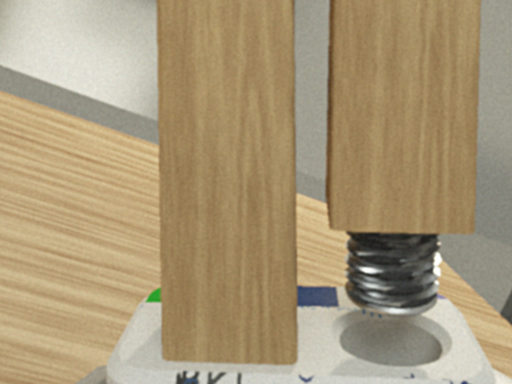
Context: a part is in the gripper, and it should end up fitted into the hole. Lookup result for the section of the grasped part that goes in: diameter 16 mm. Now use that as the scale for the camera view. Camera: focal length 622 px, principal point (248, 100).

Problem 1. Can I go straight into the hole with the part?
Yes. It's lined up and straight, so guide it straight in.
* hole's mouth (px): (390, 334)
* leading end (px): (390, 296)
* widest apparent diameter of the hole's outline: 104 px
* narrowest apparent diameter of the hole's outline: 49 px
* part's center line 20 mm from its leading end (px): (393, 182)
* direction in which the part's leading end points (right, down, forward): [0.01, 0.99, 0.12]
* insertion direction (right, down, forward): [0.01, 0.99, 0.12]
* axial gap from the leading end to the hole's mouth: 6.6 mm
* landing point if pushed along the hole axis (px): (389, 333)
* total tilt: 0°
